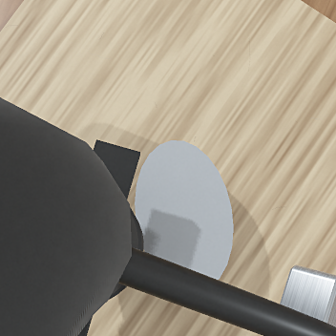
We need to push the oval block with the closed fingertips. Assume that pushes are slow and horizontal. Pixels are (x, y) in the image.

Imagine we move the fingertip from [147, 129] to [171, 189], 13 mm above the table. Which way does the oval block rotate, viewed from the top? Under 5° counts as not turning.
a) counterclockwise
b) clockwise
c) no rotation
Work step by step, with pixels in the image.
In the image, it goes mostly down.
The center of mass is at [182, 218].
The push's line passes through the center of mass.
Pushing down, through the center of mass, slides it with almost no turn.
Answer: c
